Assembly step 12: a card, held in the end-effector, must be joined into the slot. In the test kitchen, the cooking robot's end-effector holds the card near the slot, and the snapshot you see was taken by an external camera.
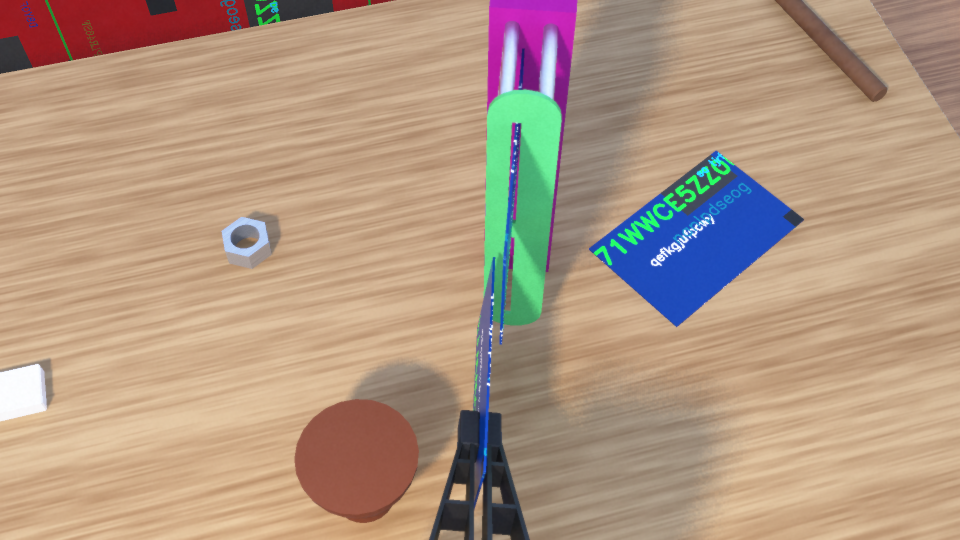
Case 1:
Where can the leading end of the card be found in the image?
[485, 293]
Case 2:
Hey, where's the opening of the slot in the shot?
[508, 277]
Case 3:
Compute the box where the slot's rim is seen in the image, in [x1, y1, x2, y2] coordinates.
[502, 236, 514, 314]
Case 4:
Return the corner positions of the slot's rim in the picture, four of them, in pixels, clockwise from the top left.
[506, 236], [514, 237], [510, 314], [502, 313]
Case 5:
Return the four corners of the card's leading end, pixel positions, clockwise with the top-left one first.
[492, 258], [494, 258], [479, 325], [477, 325]
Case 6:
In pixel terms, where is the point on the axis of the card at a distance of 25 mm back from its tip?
[483, 349]
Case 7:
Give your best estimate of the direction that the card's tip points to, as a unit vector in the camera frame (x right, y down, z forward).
[0.04, -0.84, 0.54]
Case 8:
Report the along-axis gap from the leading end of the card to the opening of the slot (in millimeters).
5.4
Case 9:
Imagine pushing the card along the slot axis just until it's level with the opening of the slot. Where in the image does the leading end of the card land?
[486, 282]
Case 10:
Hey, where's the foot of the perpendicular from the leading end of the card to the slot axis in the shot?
[507, 289]
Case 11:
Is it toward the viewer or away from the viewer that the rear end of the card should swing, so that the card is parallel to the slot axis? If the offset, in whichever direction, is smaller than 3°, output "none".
none
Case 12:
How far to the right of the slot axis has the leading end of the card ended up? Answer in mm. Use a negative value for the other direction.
-8.3
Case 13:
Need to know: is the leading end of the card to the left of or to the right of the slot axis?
Left
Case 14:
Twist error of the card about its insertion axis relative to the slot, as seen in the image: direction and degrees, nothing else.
clockwise 6°
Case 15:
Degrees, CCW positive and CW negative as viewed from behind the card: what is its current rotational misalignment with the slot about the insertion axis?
-6°
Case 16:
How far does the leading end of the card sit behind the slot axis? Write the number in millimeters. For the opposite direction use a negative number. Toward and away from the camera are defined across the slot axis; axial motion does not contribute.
4.8
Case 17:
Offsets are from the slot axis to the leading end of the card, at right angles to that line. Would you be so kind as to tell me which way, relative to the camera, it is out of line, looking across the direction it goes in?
Away from the camera
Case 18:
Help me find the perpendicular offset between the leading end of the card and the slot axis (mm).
9.5
